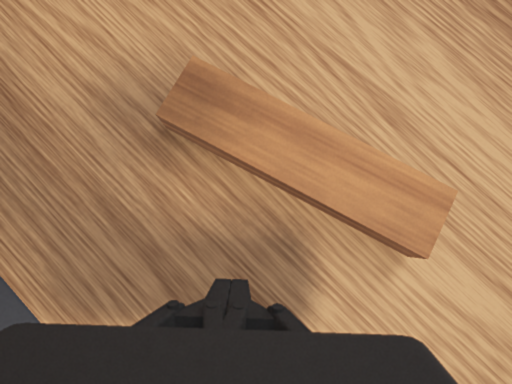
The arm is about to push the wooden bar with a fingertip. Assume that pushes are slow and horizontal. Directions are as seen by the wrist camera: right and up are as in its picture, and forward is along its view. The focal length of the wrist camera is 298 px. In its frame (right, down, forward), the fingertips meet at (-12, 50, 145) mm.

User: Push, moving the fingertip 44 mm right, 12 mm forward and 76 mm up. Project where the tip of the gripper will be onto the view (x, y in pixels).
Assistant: (317, 143)

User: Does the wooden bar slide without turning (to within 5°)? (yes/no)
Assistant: no

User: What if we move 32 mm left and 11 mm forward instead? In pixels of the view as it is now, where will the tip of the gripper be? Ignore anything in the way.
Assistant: (172, 287)

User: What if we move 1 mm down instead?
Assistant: (231, 297)
